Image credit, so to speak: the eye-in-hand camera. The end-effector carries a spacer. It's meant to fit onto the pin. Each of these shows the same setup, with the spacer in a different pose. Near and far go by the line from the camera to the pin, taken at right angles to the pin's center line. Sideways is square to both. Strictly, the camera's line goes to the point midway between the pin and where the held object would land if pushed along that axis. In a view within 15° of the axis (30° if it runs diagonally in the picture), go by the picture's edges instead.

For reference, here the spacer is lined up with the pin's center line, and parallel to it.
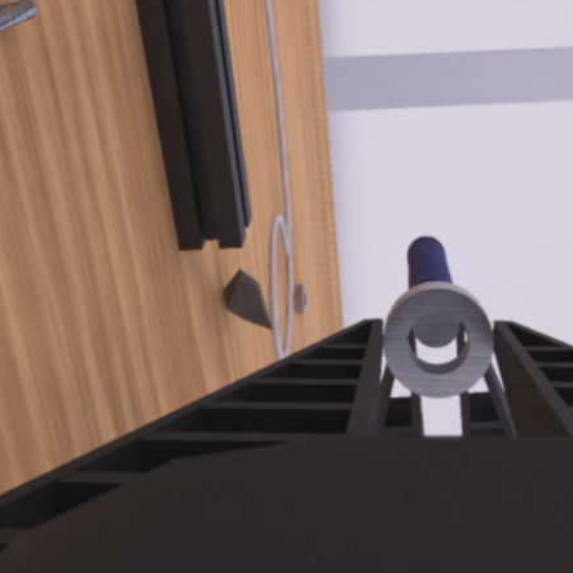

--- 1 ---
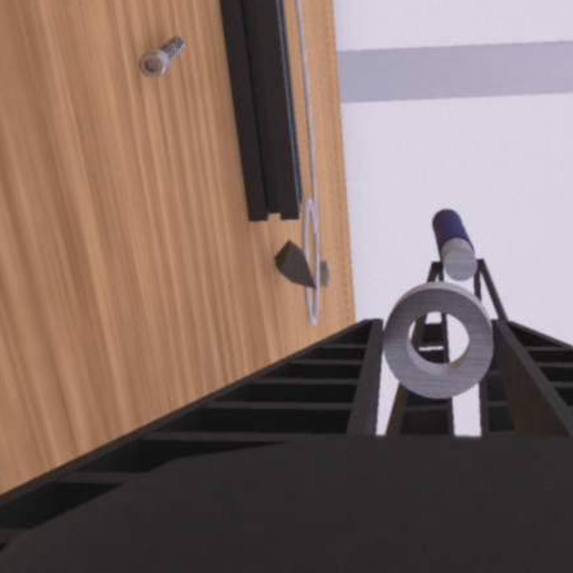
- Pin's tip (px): (460, 264)

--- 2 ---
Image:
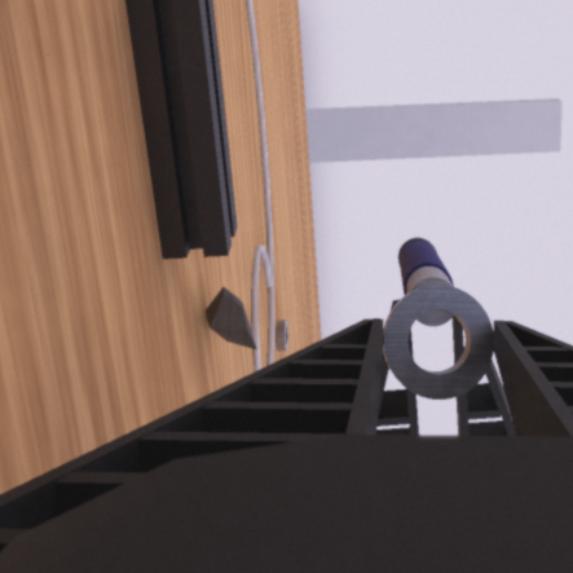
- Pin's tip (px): (433, 301)

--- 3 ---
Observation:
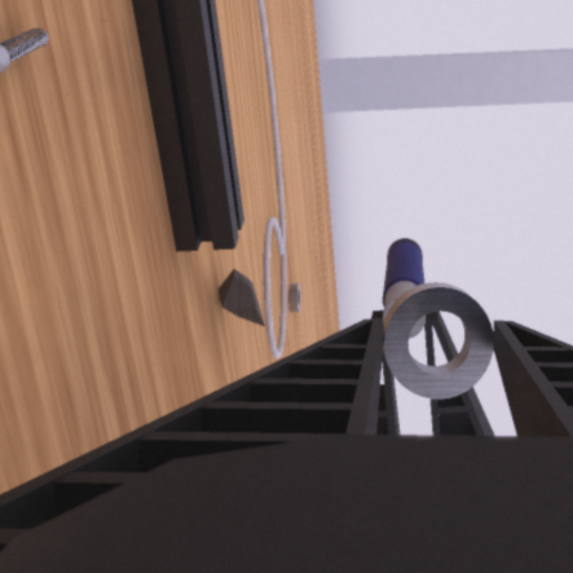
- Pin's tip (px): (404, 318)

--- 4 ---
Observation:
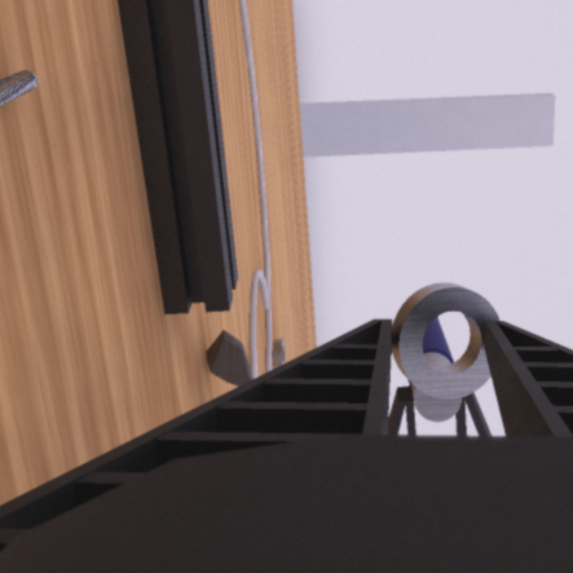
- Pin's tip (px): (437, 397)

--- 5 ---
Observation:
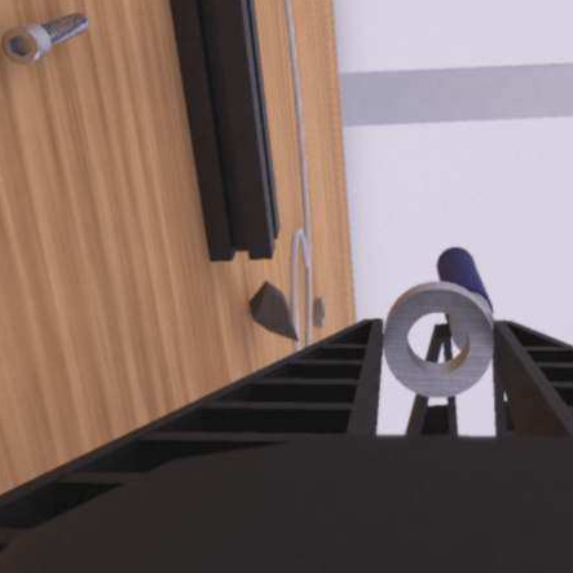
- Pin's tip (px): (474, 332)

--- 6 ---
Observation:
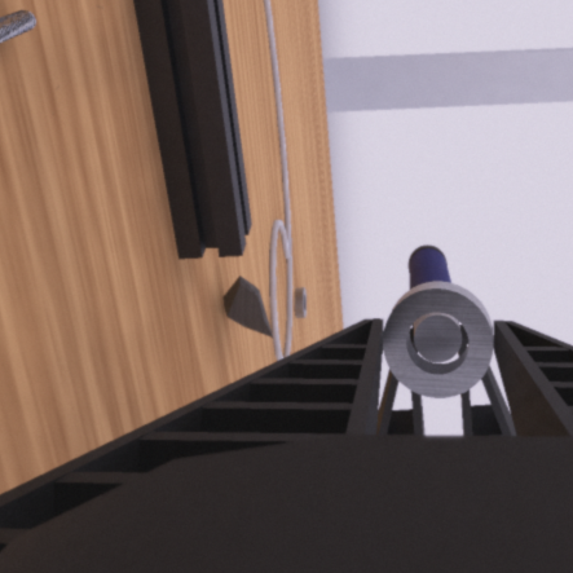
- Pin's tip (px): (438, 338)

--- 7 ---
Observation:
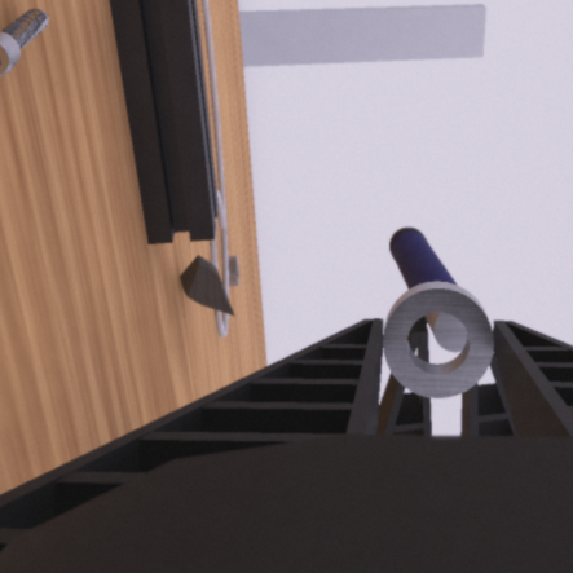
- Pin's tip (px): (456, 329)
